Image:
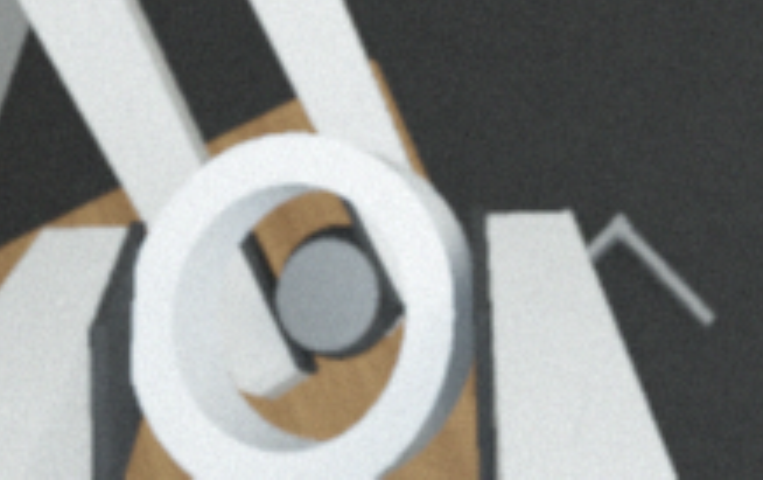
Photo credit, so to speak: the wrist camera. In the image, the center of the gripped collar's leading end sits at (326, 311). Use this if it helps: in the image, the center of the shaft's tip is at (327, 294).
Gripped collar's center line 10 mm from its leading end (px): (293, 313)
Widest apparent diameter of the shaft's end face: 111 px
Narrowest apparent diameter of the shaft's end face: 99 px
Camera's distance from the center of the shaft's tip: 22.4 cm
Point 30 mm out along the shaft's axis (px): (306, 301)
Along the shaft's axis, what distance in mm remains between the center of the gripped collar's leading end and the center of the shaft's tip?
Can't tell exactly from nearly end-on: about 55 to 78 mm. A side view would settle it.
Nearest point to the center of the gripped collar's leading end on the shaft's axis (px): (272, 310)
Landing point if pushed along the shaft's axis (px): (365, 295)
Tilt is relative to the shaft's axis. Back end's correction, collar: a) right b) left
a
